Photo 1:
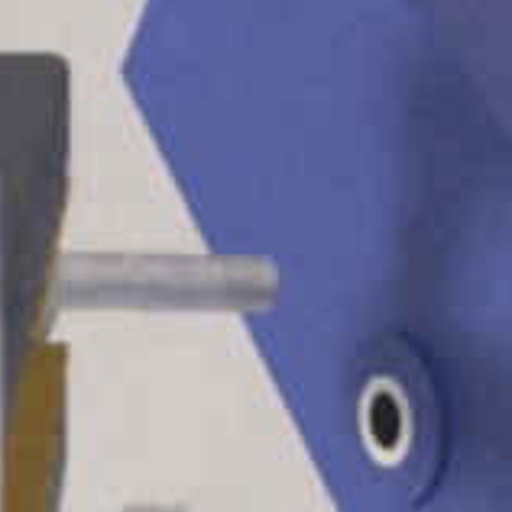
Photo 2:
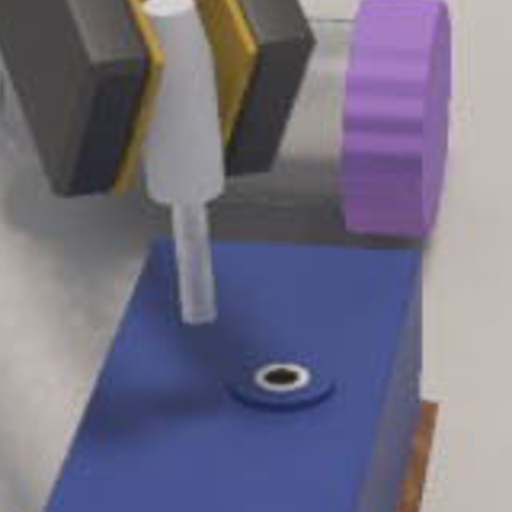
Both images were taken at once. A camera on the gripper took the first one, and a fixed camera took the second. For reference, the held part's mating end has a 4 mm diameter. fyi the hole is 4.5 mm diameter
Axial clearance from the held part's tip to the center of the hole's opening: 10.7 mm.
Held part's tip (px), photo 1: [269, 284]
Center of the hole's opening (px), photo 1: [385, 420]
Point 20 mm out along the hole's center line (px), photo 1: [142, 445]
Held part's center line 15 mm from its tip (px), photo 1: [75, 280]
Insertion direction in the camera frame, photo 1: [0.88, -0.06, 0.46]
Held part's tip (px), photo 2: [200, 320]
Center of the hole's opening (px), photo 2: [281, 377]
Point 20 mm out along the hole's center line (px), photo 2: [279, 231]
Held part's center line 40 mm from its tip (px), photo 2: [168, 17]
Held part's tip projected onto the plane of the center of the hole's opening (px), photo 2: [202, 397]
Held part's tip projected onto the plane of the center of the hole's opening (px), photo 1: [396, 276]
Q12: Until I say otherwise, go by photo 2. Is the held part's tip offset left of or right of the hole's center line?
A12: Left
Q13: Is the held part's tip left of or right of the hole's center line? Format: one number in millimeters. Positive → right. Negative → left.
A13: -10
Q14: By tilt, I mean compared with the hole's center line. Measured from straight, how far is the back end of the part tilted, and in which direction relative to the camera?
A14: 2°, toward the camera
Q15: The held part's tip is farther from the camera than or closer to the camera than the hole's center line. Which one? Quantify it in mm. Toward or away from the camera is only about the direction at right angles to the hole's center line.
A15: Closer, 5 mm
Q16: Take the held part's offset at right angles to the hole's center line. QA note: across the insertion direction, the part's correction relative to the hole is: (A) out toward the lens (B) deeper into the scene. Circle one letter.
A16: B
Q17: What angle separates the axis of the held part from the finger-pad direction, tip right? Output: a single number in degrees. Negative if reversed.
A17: 8
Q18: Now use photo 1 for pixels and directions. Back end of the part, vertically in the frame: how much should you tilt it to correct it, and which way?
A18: 4°, down
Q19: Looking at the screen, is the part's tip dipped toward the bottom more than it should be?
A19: Yes
